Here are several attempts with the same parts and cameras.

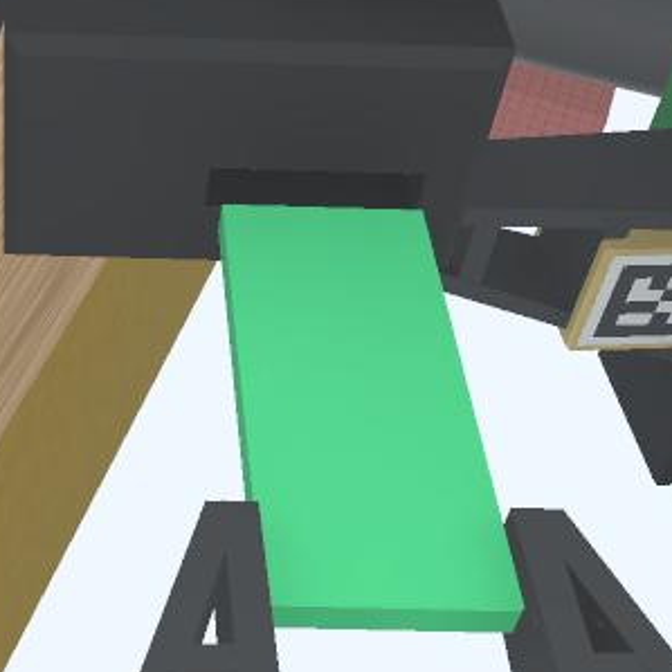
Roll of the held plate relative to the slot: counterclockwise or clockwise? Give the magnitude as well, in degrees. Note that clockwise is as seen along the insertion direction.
0 degrees
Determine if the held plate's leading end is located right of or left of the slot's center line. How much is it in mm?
0 mm
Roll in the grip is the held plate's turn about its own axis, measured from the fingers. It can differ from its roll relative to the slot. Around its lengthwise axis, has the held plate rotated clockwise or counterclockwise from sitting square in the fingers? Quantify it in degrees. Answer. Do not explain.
0 degrees
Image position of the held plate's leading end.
[319, 218]
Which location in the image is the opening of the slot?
[314, 191]
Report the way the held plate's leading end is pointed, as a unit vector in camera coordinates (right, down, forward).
[0.00, -0.66, 0.75]

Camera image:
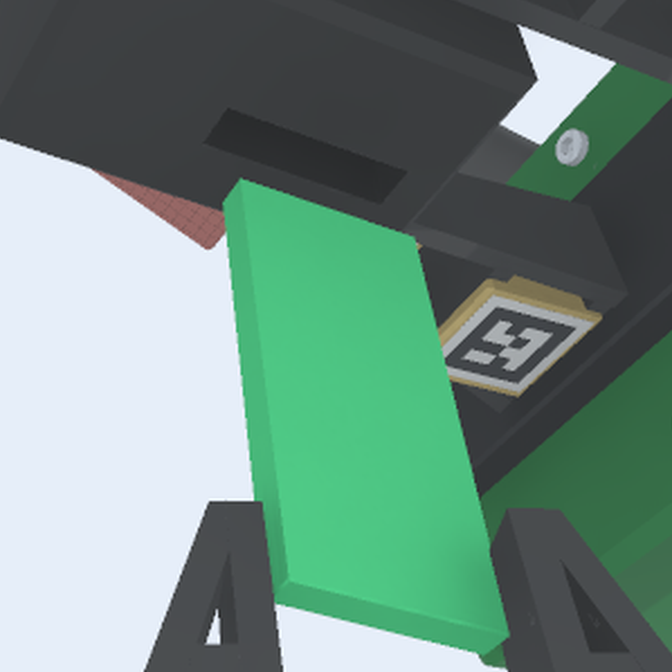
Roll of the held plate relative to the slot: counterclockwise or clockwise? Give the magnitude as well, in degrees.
0 degrees
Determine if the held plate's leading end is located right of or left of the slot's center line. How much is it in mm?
0 mm
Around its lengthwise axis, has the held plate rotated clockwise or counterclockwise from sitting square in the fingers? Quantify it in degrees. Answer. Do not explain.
clockwise, 22 degrees
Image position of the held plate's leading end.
[319, 218]
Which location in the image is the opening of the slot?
[306, 159]
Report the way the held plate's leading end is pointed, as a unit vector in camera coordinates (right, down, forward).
[0.00, -0.66, 0.75]
